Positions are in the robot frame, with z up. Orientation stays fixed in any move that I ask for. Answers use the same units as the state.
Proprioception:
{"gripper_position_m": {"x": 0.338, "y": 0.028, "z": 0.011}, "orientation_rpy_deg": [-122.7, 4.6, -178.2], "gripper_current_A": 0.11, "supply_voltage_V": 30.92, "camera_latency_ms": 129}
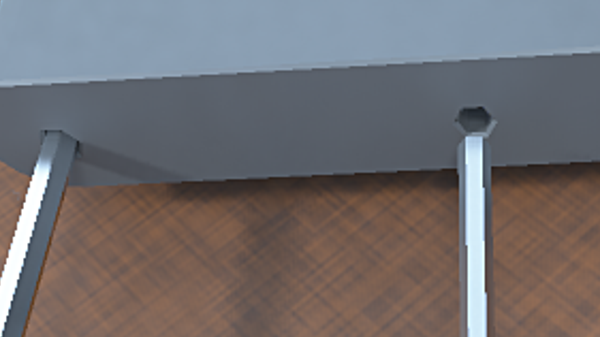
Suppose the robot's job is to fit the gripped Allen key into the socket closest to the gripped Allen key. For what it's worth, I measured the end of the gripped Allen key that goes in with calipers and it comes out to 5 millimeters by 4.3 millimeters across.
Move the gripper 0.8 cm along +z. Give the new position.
{"x": 0.338, "y": 0.028, "z": 0.019}
